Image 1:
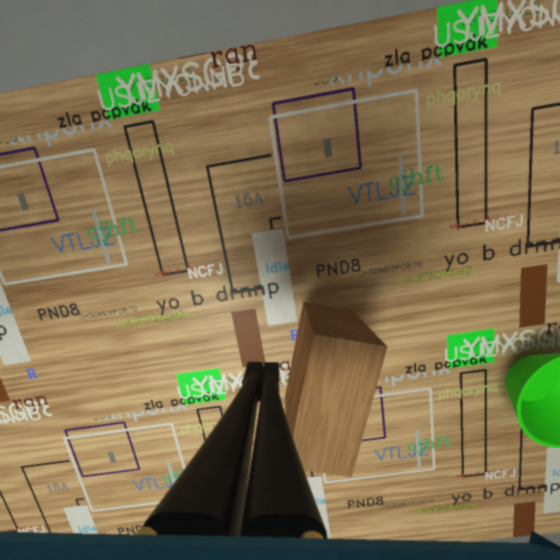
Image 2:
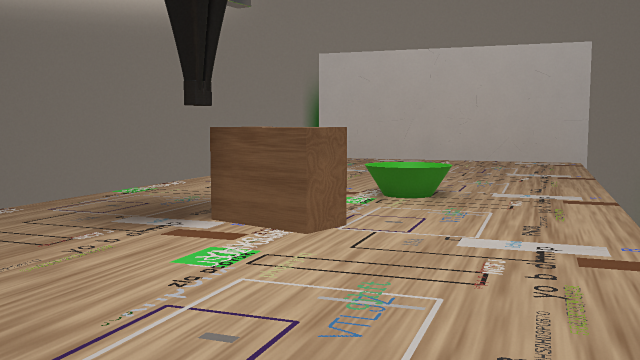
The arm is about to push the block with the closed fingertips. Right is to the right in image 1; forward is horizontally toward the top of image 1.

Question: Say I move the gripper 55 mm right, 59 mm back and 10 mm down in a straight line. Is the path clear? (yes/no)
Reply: yes
